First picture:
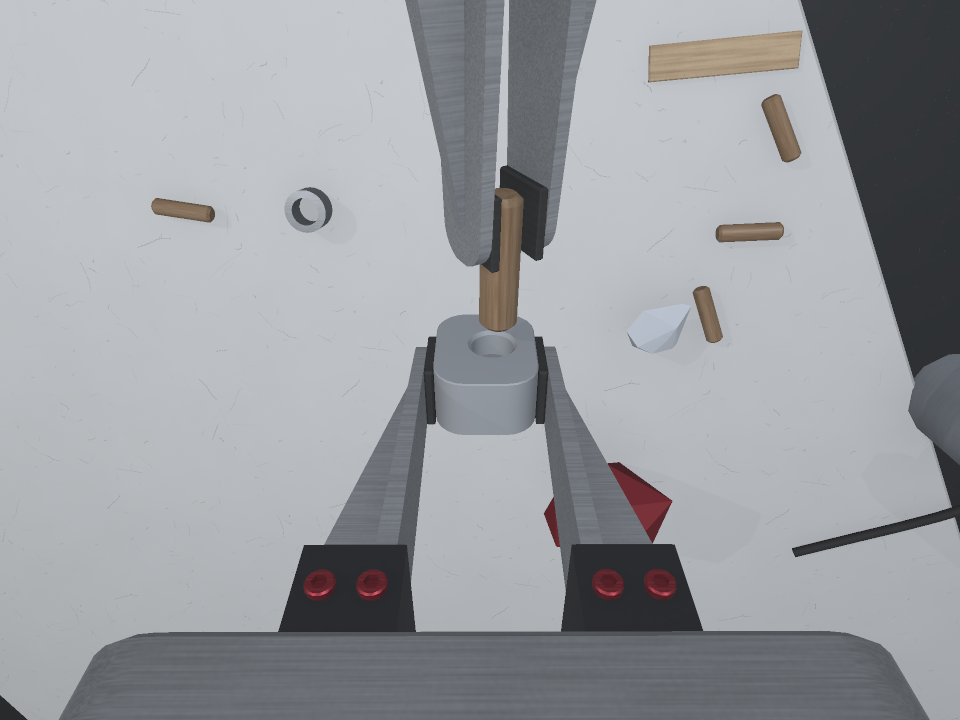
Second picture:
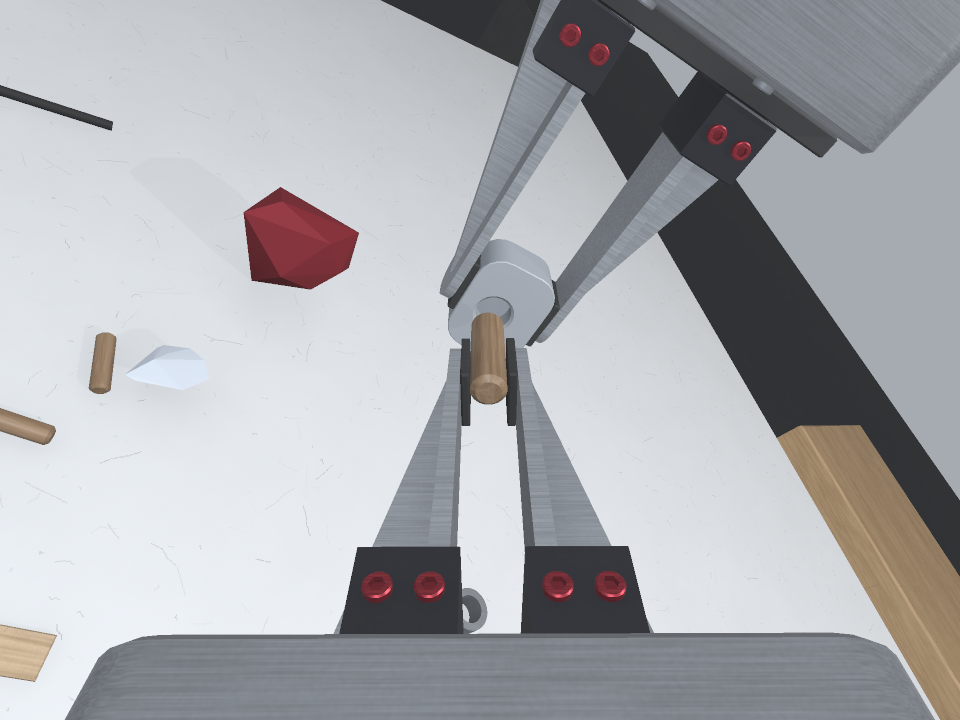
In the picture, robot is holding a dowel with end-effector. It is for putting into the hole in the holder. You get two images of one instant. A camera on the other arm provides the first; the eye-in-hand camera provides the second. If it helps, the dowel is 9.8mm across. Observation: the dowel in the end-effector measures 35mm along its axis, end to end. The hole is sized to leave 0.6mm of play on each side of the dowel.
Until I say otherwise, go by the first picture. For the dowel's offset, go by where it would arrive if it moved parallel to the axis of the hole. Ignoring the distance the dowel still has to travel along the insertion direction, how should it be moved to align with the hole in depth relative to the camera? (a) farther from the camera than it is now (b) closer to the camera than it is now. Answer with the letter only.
b
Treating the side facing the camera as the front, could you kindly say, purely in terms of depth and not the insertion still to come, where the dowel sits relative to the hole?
Behind it
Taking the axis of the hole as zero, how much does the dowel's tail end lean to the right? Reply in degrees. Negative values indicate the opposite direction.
+1
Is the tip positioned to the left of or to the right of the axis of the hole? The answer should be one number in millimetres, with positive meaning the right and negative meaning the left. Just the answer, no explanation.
+1.3
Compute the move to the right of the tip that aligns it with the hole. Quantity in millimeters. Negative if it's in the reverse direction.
-1.3
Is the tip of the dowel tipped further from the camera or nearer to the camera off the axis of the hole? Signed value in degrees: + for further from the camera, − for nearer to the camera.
+2
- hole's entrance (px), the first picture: (492, 343)
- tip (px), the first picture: (497, 324)
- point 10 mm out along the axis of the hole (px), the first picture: (492, 310)
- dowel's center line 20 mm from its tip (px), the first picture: (500, 254)
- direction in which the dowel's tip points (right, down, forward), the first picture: [-0.01, 0.80, 0.60]
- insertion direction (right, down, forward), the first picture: [0.00, 0.82, 0.58]
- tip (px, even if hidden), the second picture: (487, 324)
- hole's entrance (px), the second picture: (493, 314)
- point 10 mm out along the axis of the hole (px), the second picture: (493, 331)
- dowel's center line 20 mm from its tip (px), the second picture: (488, 360)
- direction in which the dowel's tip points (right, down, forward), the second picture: [0.00, -0.55, 0.83]
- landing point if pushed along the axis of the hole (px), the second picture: (487, 315)
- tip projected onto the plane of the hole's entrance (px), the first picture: (497, 340)
